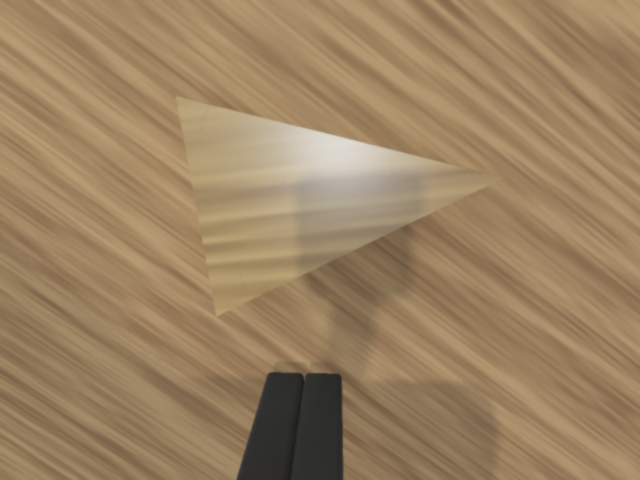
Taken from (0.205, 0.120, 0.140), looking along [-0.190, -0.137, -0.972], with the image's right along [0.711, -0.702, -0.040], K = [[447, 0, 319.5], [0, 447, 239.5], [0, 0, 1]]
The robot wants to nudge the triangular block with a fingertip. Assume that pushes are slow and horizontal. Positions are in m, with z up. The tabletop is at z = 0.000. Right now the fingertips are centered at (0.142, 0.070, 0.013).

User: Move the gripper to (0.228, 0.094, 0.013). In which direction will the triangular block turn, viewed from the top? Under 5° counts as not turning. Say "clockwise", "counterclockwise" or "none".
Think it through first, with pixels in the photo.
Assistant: The push goes from (304, 390) to (465, 142).
In the photo, it goes mostly up.
The center of mass is at (299, 195).
The push's line passes right of the center of mass.
Pushing up, right of the center of mass, turns it counterclockwise.
Answer: counterclockwise
